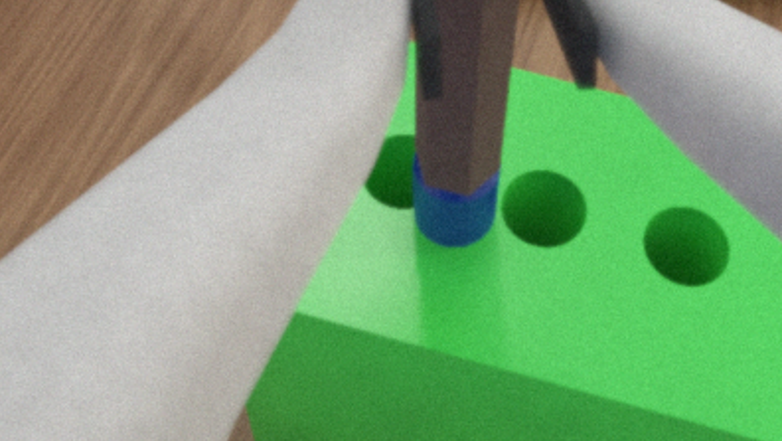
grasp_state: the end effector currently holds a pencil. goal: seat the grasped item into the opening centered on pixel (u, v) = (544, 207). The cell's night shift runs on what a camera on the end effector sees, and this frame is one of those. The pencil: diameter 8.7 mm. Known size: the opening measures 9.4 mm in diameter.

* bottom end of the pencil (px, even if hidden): [454, 214]
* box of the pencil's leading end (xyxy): [422, 186, 485, 243]
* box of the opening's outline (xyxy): [501, 170, 587, 247]
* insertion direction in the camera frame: [-0.09, 0.63, 0.77]
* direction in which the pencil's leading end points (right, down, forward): [-0.06, 0.63, 0.78]
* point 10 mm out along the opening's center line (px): [555, 160]
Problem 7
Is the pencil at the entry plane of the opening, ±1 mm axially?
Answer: yes
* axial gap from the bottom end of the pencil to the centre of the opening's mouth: 0.2 mm
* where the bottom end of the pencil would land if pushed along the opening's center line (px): [454, 215]
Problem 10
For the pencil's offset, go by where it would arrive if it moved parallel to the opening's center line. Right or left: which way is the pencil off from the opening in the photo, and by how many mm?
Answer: Left, 9.3 mm
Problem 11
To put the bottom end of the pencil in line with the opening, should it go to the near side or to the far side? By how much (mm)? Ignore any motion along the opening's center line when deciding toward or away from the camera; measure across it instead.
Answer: far side, 2.7 mm
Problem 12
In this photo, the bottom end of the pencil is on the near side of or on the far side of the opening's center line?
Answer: near side
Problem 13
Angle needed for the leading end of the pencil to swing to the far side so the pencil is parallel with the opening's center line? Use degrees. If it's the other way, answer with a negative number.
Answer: 0
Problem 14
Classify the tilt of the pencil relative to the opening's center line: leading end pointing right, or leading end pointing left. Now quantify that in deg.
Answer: right, 1 deg
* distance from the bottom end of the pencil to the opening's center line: 9.7 mm
